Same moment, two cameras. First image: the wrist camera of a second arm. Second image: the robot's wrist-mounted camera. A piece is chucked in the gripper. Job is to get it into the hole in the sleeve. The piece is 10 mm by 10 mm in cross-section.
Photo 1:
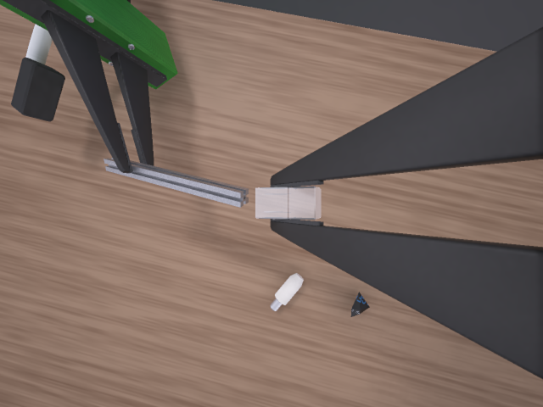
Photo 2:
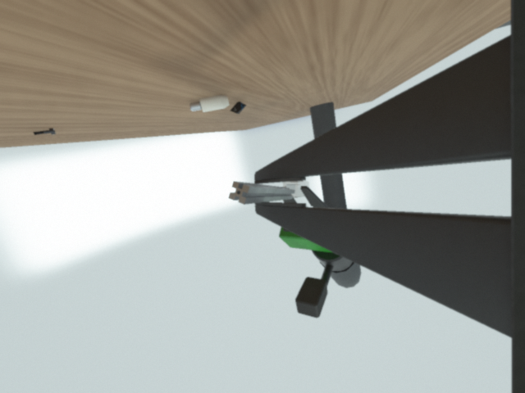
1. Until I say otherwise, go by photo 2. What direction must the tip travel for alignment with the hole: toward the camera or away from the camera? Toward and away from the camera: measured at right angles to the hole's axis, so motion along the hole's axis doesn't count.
Away
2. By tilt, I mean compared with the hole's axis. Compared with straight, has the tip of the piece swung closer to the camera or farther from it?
farther
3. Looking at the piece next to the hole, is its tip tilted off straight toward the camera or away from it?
Its tip is tilted off away from the camera.
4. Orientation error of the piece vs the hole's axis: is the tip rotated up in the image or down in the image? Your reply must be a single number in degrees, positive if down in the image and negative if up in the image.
1
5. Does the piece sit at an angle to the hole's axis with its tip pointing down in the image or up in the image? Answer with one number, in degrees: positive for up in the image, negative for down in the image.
-1
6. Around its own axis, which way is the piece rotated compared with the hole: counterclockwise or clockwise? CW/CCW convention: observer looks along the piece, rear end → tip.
Clockwise
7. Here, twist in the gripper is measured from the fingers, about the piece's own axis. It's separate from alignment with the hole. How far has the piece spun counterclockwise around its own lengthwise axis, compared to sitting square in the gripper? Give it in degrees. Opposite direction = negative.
-20
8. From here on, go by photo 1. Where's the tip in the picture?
(244, 197)
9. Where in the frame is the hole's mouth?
(261, 203)
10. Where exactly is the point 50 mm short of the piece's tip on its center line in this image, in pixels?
(185, 182)
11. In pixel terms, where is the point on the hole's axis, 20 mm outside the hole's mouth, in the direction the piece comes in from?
(235, 203)
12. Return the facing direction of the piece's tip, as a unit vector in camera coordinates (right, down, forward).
[0.91, 0.23, -0.34]
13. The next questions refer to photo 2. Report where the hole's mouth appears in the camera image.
(290, 189)
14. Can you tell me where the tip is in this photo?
(289, 193)
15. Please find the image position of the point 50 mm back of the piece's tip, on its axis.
(277, 193)
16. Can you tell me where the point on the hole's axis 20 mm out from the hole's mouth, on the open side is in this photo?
(282, 189)
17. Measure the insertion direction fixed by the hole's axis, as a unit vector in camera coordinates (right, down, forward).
[0.50, -0.02, 0.87]
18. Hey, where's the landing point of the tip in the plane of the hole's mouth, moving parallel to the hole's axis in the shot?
(293, 193)
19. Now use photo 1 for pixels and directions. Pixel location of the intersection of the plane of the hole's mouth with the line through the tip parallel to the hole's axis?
(258, 197)
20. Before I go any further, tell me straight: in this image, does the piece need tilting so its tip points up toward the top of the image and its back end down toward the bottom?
Yes
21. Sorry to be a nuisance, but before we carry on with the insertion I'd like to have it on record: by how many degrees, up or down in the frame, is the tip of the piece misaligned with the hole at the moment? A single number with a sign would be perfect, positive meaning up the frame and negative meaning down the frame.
-13°
